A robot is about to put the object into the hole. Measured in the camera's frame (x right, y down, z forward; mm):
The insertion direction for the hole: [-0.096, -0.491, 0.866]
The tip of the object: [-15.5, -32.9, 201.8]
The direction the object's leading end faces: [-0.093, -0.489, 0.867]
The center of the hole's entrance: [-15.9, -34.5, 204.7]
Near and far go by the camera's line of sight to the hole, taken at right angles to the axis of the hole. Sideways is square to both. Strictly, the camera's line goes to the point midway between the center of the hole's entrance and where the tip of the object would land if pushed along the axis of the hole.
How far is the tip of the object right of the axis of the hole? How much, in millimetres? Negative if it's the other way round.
0.1

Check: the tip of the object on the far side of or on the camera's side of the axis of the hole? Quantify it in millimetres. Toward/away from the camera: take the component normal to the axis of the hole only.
0.0 mm

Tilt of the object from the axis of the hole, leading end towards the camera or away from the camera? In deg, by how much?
0°
